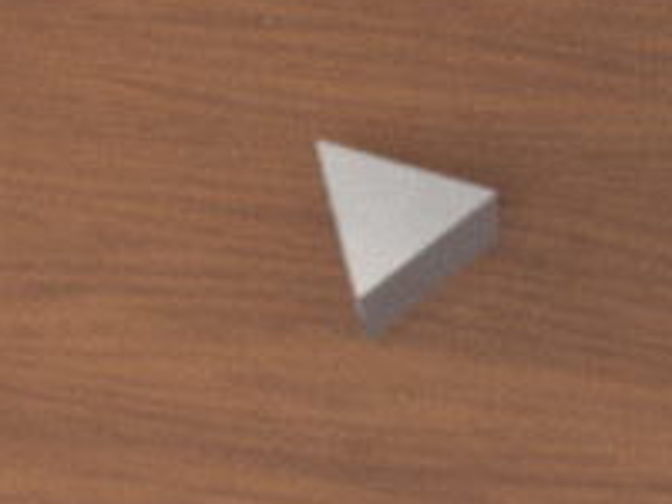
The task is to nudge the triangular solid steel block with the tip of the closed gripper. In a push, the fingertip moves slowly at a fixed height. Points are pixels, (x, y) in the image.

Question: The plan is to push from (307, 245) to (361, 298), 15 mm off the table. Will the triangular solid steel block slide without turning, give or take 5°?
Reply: No
